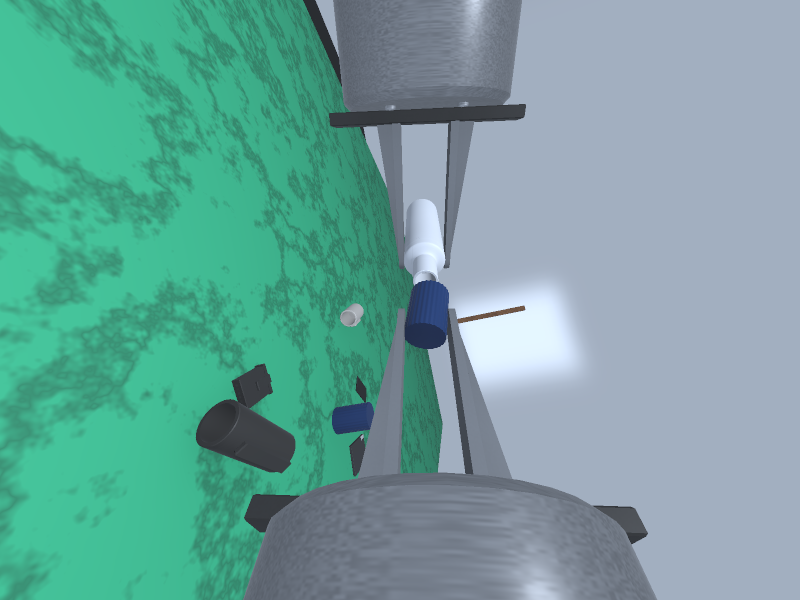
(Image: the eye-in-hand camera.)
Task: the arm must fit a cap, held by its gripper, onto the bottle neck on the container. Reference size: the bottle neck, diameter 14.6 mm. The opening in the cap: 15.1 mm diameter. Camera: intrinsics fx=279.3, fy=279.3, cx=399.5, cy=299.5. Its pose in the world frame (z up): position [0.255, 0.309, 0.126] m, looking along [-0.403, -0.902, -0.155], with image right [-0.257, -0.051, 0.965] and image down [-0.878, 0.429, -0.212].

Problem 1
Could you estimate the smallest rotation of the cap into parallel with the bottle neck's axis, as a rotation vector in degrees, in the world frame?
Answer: [9, 2, -6]
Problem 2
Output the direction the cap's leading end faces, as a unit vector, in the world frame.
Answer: [0.31, -0.93, 0.20]
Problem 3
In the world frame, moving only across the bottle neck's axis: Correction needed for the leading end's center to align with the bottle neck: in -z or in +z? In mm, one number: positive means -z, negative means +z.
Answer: +1.9
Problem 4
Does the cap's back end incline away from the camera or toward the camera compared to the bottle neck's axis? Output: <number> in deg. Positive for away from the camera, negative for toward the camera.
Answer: +8
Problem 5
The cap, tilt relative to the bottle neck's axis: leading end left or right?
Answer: Right
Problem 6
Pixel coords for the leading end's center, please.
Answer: [430, 294]
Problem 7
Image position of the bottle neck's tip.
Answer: [425, 281]
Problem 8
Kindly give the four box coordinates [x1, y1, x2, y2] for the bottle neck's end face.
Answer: [412, 270, 438, 291]
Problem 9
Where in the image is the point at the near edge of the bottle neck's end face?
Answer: [424, 270]
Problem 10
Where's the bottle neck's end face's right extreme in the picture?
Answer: [438, 280]
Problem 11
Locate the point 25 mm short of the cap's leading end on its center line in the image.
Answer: [425, 330]
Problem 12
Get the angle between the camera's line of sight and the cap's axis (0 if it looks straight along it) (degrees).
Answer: 45°
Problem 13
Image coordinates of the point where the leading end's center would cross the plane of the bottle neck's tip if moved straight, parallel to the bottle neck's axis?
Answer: [429, 281]
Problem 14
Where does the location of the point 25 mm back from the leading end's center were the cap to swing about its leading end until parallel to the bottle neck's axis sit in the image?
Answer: [432, 326]
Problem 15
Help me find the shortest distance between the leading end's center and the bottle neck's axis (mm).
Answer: 2.1 mm
